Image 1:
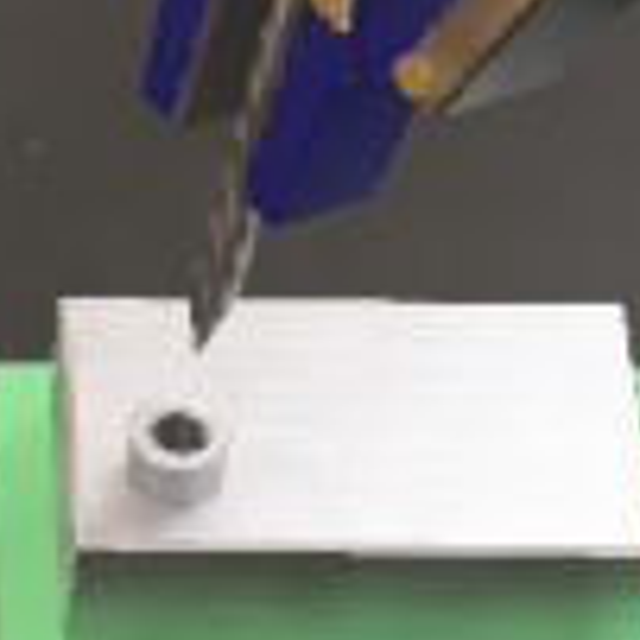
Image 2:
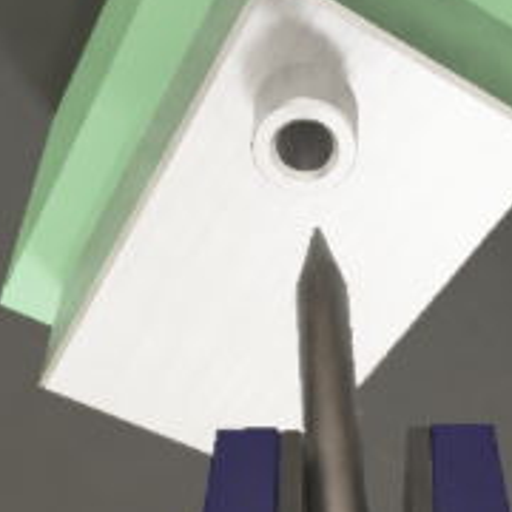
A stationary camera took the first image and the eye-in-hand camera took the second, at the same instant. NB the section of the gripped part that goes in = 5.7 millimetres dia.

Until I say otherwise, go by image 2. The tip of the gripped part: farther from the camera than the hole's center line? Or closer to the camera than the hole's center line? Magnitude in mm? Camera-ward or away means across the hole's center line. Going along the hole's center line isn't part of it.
Farther, 2.1 mm
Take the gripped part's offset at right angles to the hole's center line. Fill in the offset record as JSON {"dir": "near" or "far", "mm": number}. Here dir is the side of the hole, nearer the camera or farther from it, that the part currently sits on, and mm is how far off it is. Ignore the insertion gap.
{"dir": "far", "mm": 2.1}
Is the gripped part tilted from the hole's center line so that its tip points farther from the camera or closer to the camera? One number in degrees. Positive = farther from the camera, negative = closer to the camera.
-11
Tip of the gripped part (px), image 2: (317, 228)
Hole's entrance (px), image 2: (304, 150)
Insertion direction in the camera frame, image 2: [0.00, -0.78, 0.63]
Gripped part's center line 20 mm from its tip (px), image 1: (234, 219)
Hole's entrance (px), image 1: (180, 429)
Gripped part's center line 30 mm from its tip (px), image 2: (334, 468)
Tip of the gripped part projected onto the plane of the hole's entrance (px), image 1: (188, 413)
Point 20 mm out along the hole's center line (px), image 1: (196, 318)
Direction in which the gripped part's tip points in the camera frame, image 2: [-0.07, -0.89, 0.46]
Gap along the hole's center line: 11.4 mm
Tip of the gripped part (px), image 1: (197, 351)
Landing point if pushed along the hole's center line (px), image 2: (318, 167)
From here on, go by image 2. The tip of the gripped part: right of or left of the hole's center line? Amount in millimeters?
Right, 1.7 mm
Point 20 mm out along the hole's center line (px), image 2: (299, 262)
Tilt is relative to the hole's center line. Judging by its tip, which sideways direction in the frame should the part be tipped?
Right
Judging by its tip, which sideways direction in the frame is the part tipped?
Left
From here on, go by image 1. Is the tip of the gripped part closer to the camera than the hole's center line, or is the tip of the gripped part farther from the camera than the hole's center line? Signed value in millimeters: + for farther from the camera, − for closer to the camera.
2.6
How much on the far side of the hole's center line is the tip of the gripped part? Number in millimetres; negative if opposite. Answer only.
2.6
